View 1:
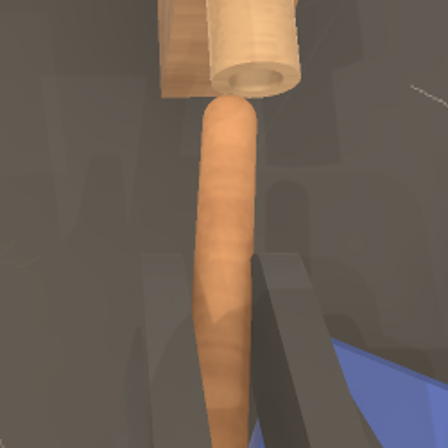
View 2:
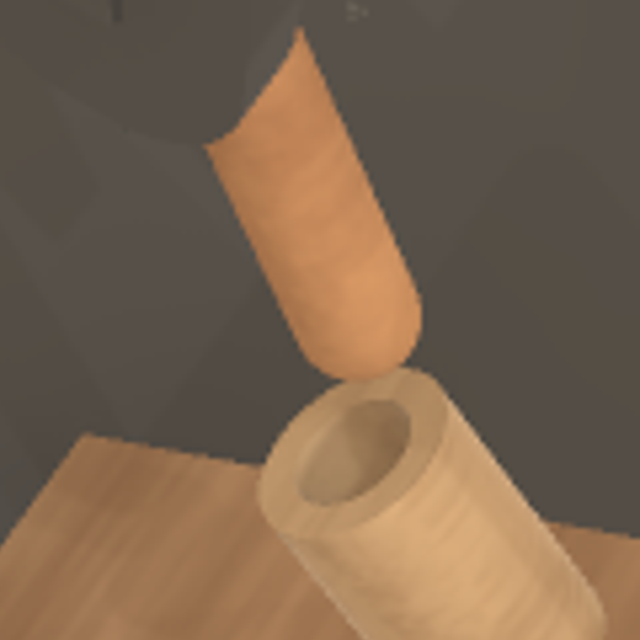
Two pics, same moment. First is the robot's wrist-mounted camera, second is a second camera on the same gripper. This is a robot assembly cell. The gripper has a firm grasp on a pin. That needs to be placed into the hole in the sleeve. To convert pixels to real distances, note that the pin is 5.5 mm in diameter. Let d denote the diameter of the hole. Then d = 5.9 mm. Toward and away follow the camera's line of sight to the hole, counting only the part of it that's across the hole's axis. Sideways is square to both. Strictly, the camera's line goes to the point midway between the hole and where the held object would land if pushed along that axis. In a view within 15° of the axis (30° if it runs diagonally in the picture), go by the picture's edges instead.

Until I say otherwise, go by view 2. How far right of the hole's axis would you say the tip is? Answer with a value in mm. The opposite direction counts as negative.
3.2

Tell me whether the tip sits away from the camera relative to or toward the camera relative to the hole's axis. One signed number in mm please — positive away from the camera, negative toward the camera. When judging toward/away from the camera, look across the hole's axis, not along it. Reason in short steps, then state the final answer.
View 2: tip at (377, 362), hole at (352, 451)
View 1: tip at (230, 98), hole at (255, 80)
Let g be the gap along the axis, d the offset away from view 2's camera, and s the offset to the right in view 2
s ≈ 3.2 mm
In view 2 it looks 2.3 mm out along the axis: 0.81 g + 0.59 d - 0.01 s = 2.3
In view 1 it looks -2.7 mm across the axis (right is positive): -0.62 d - 0.78 s = -2.7
Solving: g = 2.6 mm, d = 0.3 mm
Answer: 0.3

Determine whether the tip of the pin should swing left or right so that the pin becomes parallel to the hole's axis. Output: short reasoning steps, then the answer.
Tip at (377, 362)
10 mm back along its center line: (298, 187)
If it were straight, that would be at (256, 203)
The difference has a component of 42.1 px right
At about 24.18 px/mm, that's 42.1 / 24.18 = 1.7 mm
Its tail end leans asin(1.7 / 10) = 10° that way, so its tip points left
Answer: right

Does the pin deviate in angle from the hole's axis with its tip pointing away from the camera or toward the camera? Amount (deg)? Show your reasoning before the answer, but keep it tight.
If it were straight, the pin would be seen about 55° from end-on
It's seen about 51° from end-on
Its tail end leans 55 - 51 = 4° toward the camera, so its tip points away from the camera
Answer: away, 4°
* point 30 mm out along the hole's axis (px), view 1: (278, 370)
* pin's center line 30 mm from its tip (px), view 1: (217, 384)
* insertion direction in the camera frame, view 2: [0.52, 0.72, 0.45]
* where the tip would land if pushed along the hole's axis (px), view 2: (408, 402)
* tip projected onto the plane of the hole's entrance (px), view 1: (229, 75)

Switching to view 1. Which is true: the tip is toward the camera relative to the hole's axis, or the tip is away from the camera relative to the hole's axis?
toward

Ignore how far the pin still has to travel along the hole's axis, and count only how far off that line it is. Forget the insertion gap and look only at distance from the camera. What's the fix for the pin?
Move it away from the camera.
